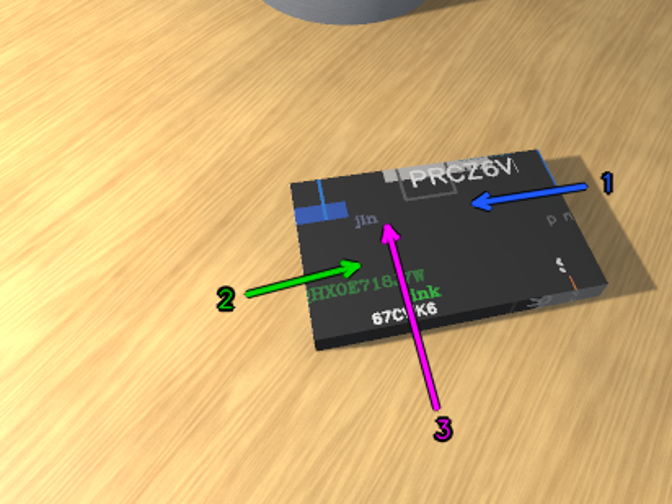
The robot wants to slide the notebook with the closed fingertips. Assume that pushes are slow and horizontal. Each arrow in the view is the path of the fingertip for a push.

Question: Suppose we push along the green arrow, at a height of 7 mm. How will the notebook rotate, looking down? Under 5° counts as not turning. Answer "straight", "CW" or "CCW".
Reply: straight
